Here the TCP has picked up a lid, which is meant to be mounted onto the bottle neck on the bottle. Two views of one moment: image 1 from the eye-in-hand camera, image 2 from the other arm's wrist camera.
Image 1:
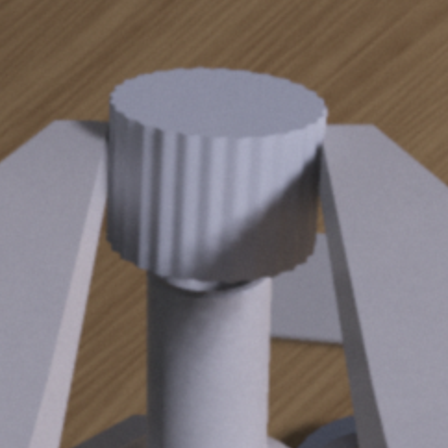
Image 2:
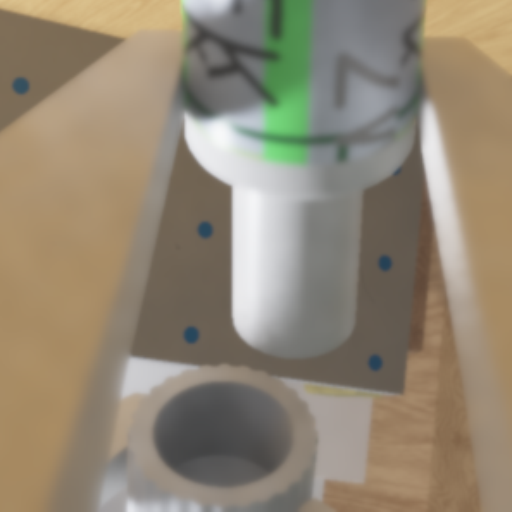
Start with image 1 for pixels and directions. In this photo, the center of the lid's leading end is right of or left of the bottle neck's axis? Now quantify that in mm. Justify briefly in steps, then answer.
Leading end at [210, 237], bottle neck at [209, 269]
Gap along the axis ≈ 7.0 mm
Pushed straight on, it lands at [209, 316]
Its miss has a component of 1.4 px right
Scale that way ≈ 11.81 px/mm
Offset = 1.4 / 11.81 = 0.1 mm
=> 0.1 mm right
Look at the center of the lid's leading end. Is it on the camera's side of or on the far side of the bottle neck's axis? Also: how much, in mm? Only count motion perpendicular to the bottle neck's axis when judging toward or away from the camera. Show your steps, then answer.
Image 1: leading end at [210, 237], bottle neck at [209, 269]
Image 2: leading end at [223, 432], bottle neck at [294, 317]
Let g be the gap along the axis, d the offset away from image 1's camera, and s the offset to the right in image 1
s ≈ 0.1 mm
In image 1 it looks 2.6 mm out along the axis: 0.92 g + 0.4 d = 2.6
In image 2 it looks 10.2 mm out along the axis: 0.74 g - 0.53 d - 0.41 s = 10.2
Solving: g = 7.0 mm, d = -9.6 mm
=> 9.6 mm to the camera's side
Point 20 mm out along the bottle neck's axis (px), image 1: [212, 49]
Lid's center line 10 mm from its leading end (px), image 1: [217, 119]
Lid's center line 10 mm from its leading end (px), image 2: [219, 508]
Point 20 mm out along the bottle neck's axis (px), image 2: [289, 471]
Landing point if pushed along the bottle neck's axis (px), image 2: [223, 374]
